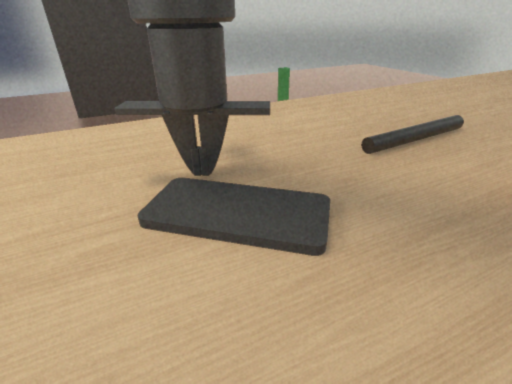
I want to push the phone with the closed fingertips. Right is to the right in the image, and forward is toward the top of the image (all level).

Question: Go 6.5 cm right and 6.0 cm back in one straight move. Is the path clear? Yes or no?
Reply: No
